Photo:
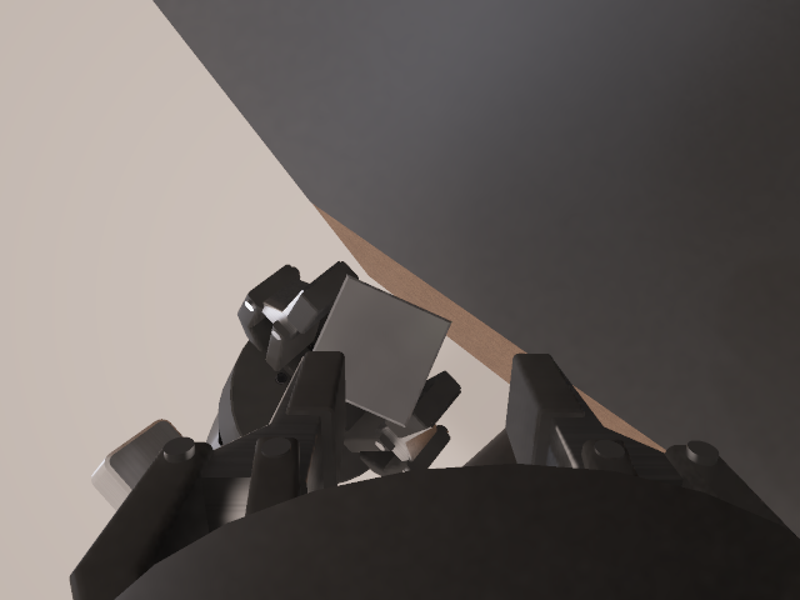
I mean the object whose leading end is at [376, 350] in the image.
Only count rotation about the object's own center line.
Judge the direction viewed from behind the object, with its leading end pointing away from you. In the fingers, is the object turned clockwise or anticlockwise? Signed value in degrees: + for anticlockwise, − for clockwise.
-23
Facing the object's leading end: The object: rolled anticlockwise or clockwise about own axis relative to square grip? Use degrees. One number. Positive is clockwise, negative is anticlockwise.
-23
